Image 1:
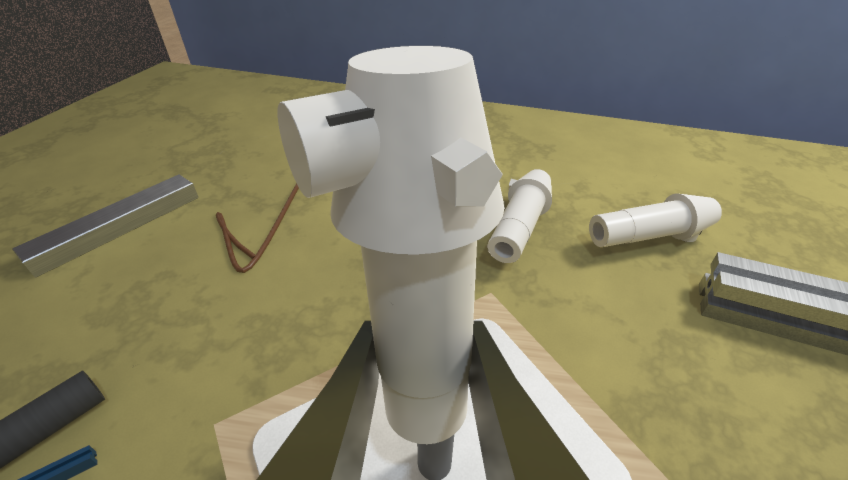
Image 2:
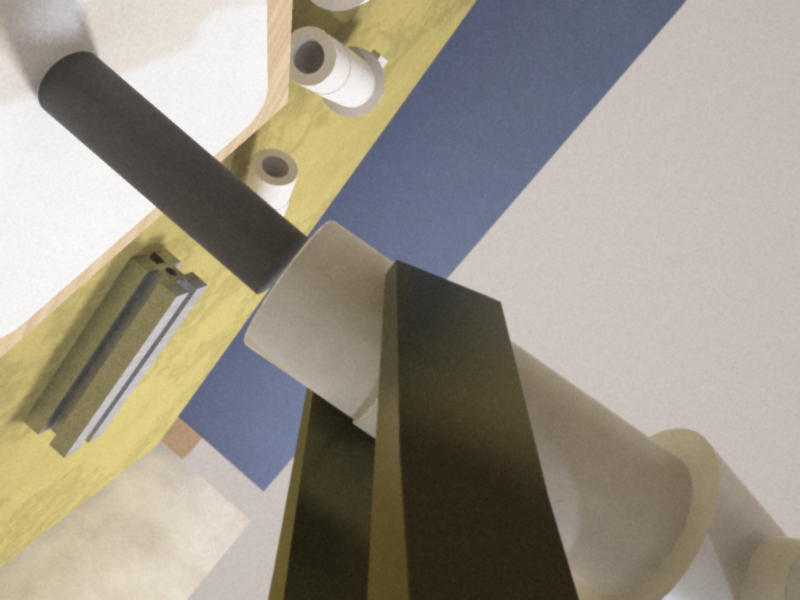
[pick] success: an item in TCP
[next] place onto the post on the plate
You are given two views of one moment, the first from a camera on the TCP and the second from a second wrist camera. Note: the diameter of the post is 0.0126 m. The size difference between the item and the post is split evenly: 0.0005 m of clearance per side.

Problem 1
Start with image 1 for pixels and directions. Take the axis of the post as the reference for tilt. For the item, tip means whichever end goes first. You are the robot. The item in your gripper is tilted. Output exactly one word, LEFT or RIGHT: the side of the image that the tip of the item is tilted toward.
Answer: RIGHT
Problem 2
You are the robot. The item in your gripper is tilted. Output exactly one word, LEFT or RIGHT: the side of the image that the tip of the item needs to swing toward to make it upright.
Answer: LEFT
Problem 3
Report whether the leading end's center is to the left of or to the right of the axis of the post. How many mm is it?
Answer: left, 3 mm
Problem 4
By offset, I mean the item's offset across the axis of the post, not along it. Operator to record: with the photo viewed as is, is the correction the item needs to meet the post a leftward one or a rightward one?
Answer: Rightward
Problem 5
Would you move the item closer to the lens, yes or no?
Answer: No
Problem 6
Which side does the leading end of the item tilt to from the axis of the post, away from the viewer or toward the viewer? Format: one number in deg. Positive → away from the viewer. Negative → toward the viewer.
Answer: -7
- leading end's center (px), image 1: (426, 406)
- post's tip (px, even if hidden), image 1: (437, 396)
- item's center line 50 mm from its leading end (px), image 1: (420, 268)
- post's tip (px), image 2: (282, 265)
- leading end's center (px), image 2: (288, 281)
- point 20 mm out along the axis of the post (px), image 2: (373, 344)
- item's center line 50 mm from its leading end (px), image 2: (549, 462)
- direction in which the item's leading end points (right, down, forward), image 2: [-0.82, -0.57, -0.03]
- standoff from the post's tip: 4 mm
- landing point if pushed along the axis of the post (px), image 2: (271, 266)
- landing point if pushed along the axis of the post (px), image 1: (426, 412)
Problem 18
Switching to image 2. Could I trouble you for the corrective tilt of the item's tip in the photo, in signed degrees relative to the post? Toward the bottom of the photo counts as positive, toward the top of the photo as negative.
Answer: -6°
